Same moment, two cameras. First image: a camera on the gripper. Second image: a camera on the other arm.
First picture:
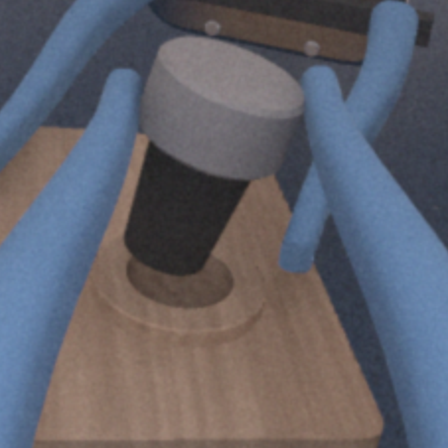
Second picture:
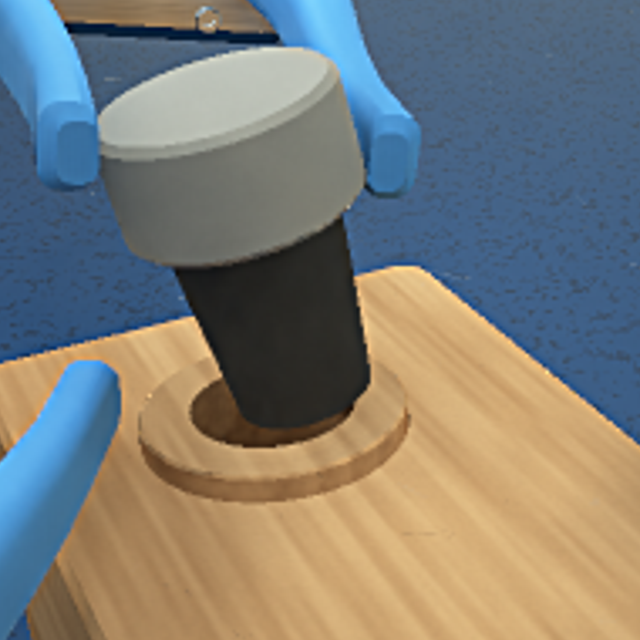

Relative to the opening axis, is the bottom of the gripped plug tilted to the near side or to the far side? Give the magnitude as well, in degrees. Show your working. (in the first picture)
If it were straight, the gripped plug would be seen about 58° from end-on
It's seen about 58° from end-on
Its top leans 58 - 58 = 0°
Answer: 0°

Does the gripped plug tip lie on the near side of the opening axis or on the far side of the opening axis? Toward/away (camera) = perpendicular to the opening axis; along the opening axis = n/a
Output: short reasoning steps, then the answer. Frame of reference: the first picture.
The first picture: bottom at [164, 247], opening at [180, 274]
The second picture: bottom at [305, 389], opening at [273, 403]
Let g be the gap along the axis, d the offset away from the first picture's camera, and s the offset to the right in the first picture
s ≈ -3.9 mm
In the first picture it looks 4.7 mm out along the axis: 0.83 g + 0.56 d + 0.01 s = 4.7
In the second picture it looks 1.4 mm out along the axis: 0.87 g - 0.49 d - 0.05 s = 1.4
Solving: g = 3.4 mm, d = 3.5 mm
Answer: far side

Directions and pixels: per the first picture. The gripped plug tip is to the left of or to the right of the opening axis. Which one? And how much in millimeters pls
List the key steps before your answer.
Bottom at [164, 247], opening at [180, 274]
Gap along the axis ≈ 3.3 mm
Pushed straight in, it lands at [162, 261]
Its miss has a component of 19.6 px left
Scale that way ≈ 5.0 px/mm
Offset = 19.6 / 5.0 = 3.9 mm
Answer: left, 3.9 mm

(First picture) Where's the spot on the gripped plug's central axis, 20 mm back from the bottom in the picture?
[198, 164]

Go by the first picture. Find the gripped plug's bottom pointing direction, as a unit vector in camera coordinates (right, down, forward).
[-0.35, 0.87, 0.33]

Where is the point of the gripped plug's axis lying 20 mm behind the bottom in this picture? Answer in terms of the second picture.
[261, 252]

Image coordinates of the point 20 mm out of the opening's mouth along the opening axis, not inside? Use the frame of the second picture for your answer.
[257, 263]

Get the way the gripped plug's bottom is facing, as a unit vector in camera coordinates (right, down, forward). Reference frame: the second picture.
[0.23, 0.84, 0.49]

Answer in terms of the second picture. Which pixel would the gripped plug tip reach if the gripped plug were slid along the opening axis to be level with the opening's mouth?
[307, 411]

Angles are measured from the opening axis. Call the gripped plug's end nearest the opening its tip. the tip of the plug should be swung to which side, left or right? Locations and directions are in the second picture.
left

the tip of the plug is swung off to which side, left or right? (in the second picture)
right
